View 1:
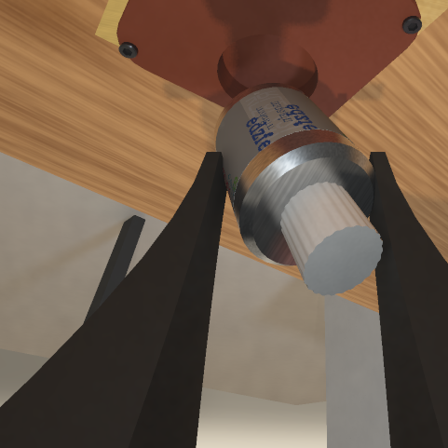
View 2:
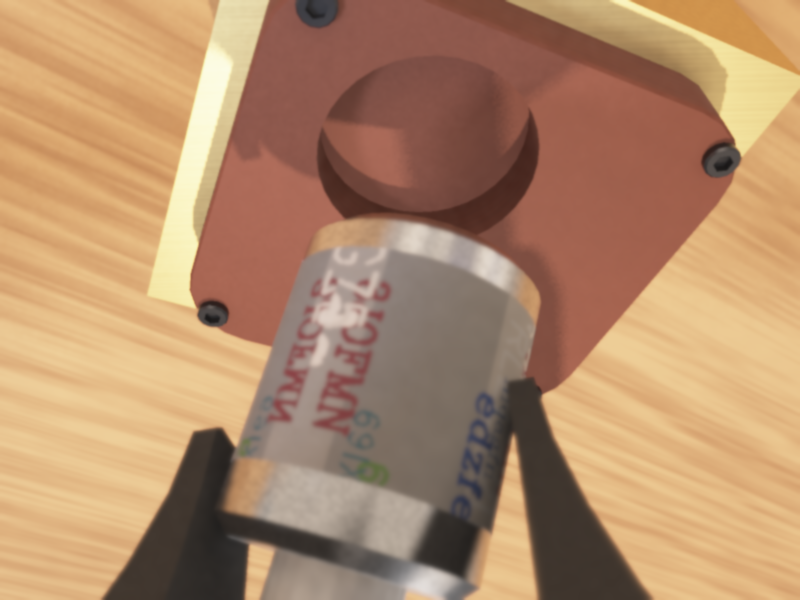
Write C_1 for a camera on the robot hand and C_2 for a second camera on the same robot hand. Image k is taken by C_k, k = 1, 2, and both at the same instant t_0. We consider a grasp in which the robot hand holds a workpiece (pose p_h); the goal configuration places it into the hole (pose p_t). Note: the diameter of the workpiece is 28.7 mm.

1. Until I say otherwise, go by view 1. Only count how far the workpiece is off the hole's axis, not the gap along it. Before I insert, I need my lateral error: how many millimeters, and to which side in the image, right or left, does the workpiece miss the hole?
2 mm, right
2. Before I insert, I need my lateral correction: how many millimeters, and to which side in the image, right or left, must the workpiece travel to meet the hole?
2 mm, left
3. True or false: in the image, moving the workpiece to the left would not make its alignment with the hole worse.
True
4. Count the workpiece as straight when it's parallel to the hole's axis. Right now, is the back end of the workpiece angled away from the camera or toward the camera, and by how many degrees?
Toward the camera, 23 degrees
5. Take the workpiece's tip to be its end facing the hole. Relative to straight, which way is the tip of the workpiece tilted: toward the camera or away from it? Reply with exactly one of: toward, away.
away
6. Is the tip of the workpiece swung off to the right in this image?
No.
